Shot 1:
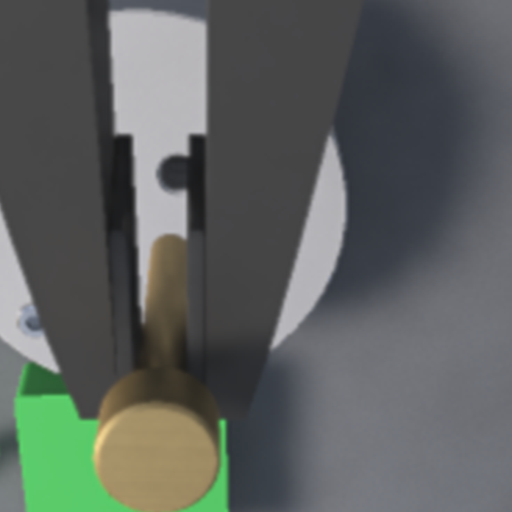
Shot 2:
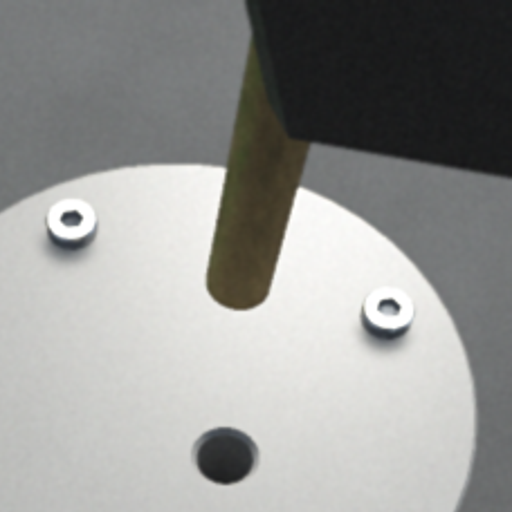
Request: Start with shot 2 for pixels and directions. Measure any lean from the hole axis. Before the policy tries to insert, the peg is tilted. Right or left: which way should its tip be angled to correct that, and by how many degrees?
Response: Right, 5 degrees
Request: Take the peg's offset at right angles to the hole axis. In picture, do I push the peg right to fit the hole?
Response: Yes
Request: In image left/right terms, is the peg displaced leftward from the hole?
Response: Yes
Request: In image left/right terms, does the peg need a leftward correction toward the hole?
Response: No
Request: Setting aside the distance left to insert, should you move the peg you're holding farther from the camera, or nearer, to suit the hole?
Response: Nearer
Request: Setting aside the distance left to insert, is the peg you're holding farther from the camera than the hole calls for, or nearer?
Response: Farther
